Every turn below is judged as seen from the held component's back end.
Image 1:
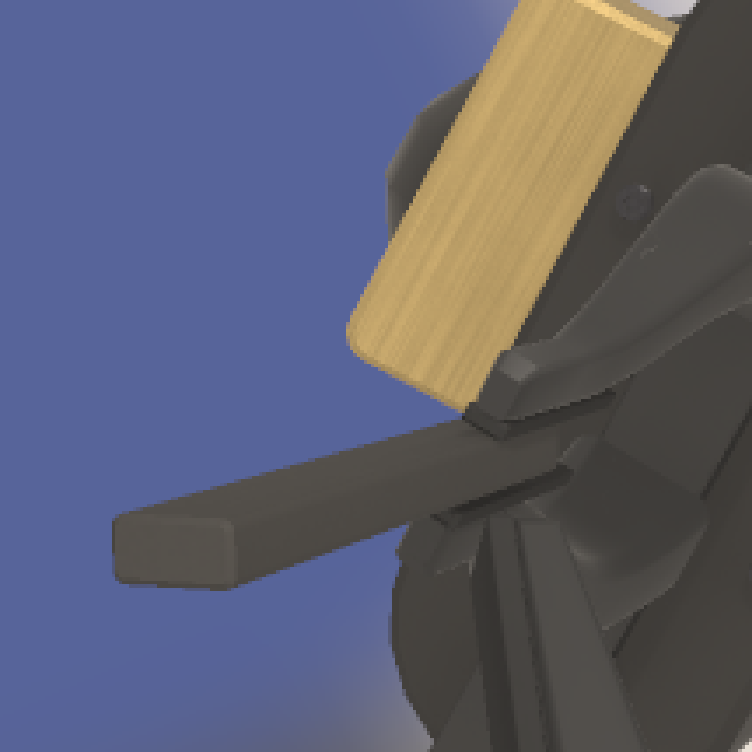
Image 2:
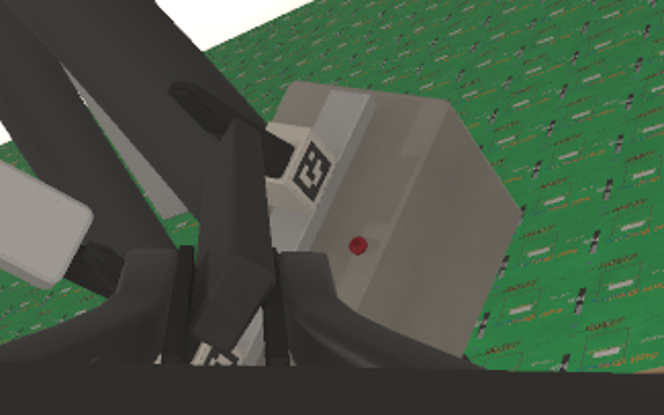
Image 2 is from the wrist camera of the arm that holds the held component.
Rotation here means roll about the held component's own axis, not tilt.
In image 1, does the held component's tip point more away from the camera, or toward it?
toward
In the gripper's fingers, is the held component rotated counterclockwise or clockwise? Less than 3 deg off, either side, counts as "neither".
clockwise
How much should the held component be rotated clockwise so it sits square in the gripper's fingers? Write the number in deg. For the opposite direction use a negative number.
-29
